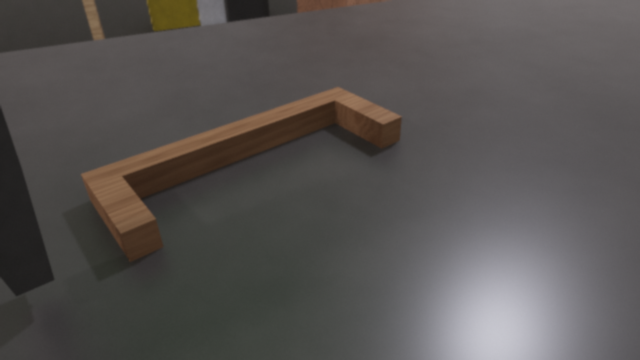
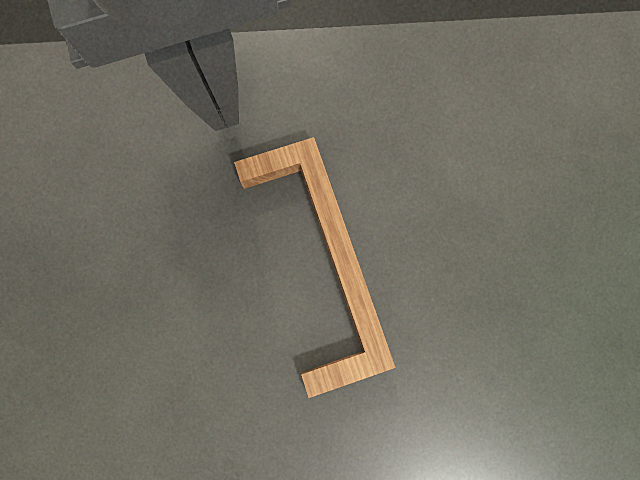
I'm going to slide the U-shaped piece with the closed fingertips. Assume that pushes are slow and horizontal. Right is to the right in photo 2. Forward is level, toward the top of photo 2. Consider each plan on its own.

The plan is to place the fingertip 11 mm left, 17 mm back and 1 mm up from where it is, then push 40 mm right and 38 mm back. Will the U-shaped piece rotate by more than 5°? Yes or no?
No

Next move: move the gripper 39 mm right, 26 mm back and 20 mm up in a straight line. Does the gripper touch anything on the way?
No

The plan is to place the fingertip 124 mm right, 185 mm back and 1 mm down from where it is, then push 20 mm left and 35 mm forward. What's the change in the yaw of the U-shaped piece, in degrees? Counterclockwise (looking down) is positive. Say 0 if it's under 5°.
0

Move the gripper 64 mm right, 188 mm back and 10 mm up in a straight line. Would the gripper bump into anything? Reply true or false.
true

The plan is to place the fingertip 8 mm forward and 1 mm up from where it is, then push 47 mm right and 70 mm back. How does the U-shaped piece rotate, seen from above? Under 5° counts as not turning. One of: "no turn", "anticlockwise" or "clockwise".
no turn

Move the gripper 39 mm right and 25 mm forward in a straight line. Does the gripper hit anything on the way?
No.

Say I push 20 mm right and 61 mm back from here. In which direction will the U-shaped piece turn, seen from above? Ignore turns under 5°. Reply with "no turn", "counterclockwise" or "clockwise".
counterclockwise

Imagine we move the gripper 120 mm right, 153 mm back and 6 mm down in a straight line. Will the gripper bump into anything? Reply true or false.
true

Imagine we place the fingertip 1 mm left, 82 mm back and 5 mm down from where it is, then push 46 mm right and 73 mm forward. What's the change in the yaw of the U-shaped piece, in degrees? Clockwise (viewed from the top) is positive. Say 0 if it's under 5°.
23

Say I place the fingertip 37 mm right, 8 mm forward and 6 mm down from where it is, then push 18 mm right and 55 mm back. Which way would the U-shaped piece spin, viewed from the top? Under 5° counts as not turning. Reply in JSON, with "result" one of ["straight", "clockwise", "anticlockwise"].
{"result": "straight"}

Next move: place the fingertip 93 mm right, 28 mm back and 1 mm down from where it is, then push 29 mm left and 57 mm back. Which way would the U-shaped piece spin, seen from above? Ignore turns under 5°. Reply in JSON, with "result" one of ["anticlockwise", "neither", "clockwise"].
{"result": "anticlockwise"}

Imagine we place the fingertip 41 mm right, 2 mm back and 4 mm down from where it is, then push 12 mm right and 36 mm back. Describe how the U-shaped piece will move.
It slides along with almost no turn.
